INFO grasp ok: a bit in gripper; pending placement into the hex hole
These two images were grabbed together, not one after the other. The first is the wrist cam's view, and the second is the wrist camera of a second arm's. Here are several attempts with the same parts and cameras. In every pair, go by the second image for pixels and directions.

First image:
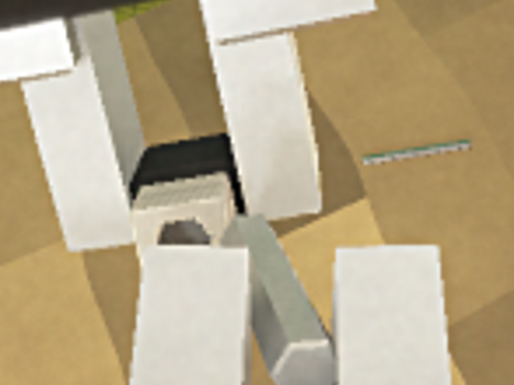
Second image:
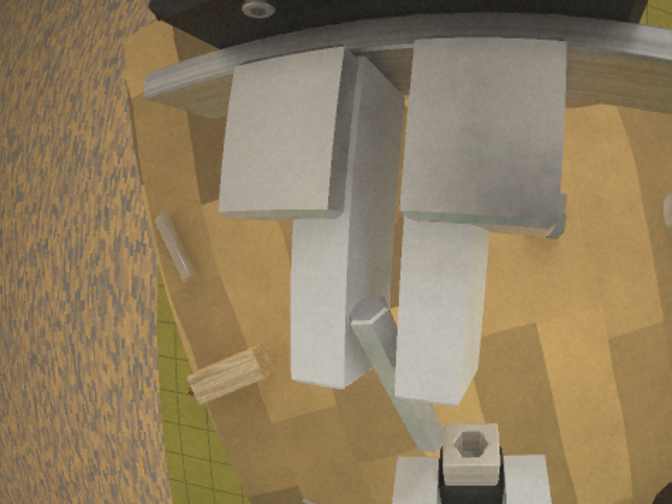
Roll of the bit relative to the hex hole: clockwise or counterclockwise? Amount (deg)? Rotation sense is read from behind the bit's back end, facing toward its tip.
Clockwise, 11.0°
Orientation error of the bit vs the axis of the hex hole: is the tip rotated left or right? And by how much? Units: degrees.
Right, 11.2°
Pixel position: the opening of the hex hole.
[471, 443]
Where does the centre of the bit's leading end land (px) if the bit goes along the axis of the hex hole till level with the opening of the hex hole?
[432, 445]

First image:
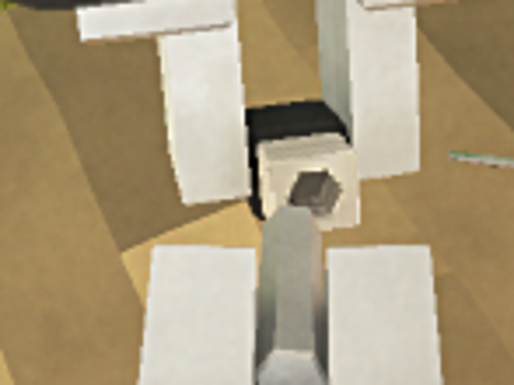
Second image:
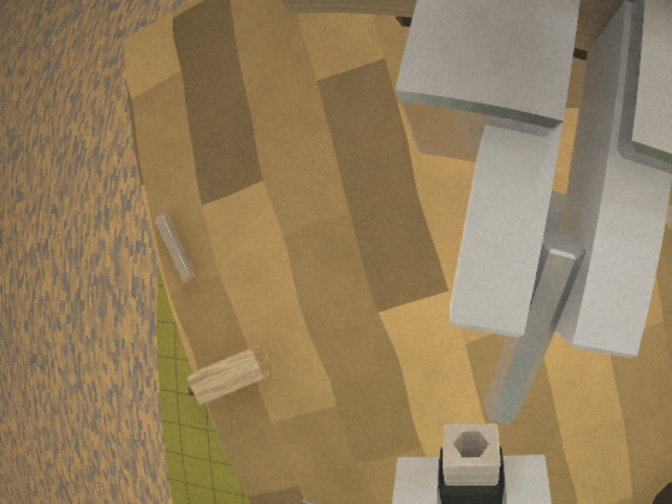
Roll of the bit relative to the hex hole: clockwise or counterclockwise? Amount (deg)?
Clockwise, 11.0°
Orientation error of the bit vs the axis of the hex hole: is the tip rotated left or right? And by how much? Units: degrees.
Left, 11.0°
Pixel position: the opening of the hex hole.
[471, 443]
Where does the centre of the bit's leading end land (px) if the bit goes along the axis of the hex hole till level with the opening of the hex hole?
[497, 447]

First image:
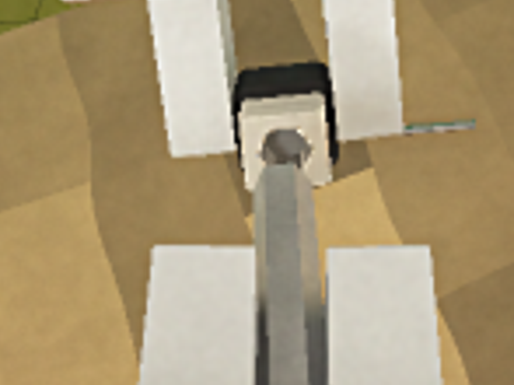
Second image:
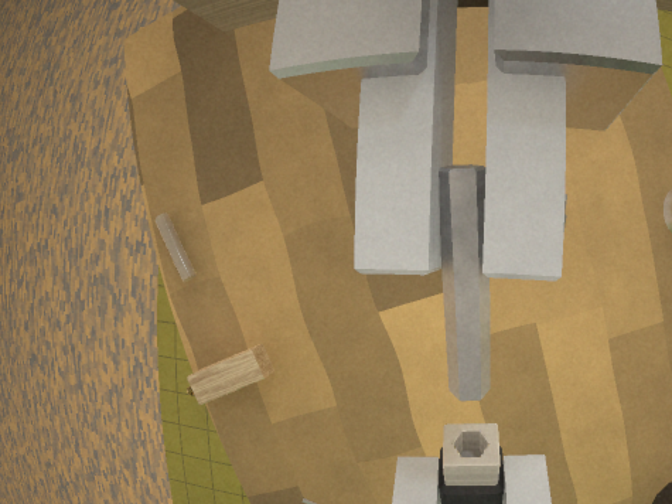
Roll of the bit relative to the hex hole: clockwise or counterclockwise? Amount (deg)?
Counterclockwise, 2.0°
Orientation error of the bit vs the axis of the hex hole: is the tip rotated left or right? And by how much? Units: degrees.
Right, 0.6°
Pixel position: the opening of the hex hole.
[471, 443]
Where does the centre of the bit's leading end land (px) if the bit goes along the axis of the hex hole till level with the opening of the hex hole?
[470, 456]
